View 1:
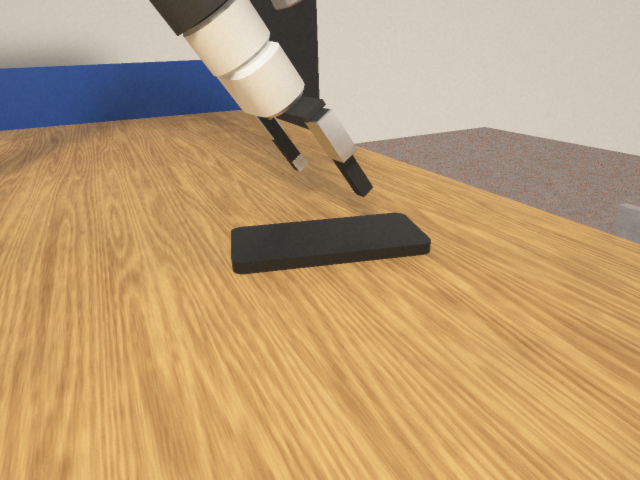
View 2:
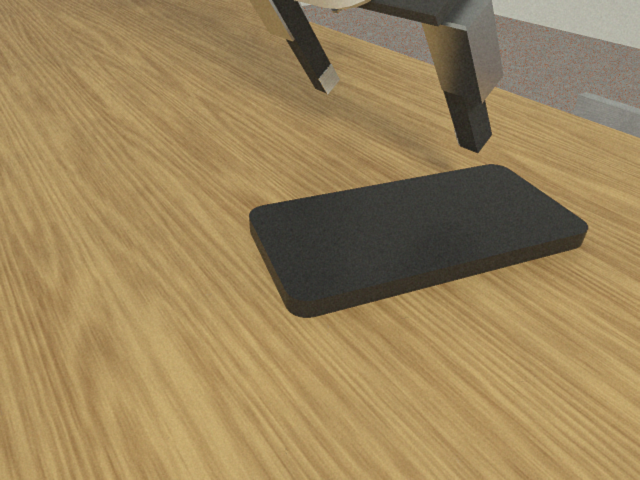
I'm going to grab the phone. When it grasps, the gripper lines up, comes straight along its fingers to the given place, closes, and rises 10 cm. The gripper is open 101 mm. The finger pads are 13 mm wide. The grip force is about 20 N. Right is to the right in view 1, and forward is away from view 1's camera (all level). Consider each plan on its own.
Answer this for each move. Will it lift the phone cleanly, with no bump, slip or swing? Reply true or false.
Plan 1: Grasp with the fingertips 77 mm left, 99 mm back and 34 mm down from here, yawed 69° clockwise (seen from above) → false
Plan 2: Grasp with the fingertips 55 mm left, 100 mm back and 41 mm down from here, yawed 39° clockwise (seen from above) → false
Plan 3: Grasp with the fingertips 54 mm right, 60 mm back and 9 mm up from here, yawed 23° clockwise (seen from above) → false
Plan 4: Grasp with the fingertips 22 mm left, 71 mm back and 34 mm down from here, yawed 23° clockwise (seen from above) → true
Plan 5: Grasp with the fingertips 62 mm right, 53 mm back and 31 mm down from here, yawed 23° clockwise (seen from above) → true
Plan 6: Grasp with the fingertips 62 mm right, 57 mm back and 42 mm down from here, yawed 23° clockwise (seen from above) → false
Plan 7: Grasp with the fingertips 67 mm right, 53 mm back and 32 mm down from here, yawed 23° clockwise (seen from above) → true
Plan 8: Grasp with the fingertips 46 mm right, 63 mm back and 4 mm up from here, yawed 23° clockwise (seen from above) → false
